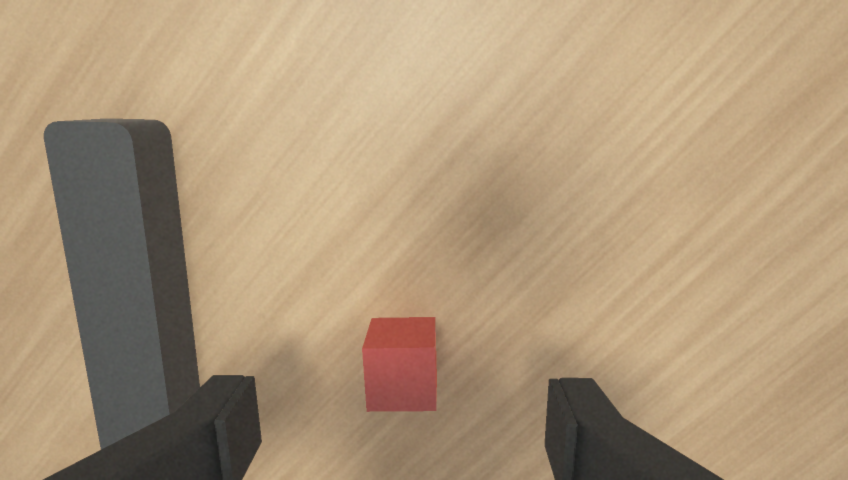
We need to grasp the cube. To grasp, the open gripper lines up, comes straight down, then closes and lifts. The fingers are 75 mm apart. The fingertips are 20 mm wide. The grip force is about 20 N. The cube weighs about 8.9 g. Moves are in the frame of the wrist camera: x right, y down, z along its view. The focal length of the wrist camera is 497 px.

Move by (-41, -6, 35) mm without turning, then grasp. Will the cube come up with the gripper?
No
